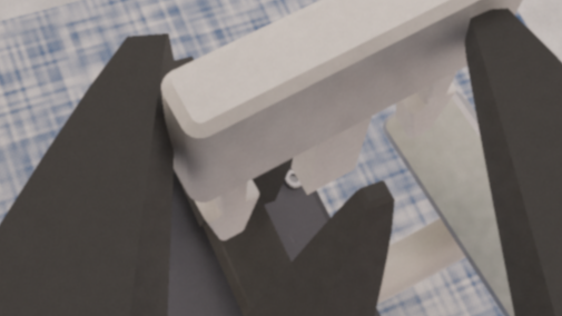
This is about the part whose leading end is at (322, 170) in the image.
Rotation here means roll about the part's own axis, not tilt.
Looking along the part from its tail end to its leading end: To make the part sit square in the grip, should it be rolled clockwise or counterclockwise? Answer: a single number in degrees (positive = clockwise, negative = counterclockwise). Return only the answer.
27
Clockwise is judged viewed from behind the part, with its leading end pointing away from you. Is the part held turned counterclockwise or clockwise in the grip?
counterclockwise
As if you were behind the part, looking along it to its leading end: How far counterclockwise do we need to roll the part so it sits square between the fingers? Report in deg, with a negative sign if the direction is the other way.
-27
